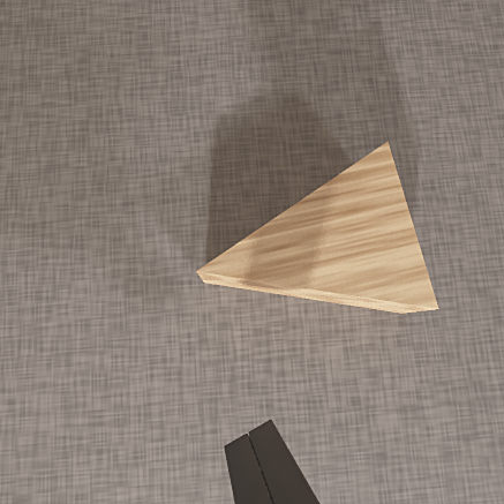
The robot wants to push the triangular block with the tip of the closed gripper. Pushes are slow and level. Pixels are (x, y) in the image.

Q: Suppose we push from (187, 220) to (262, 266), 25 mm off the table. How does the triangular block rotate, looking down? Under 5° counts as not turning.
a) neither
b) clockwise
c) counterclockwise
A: c
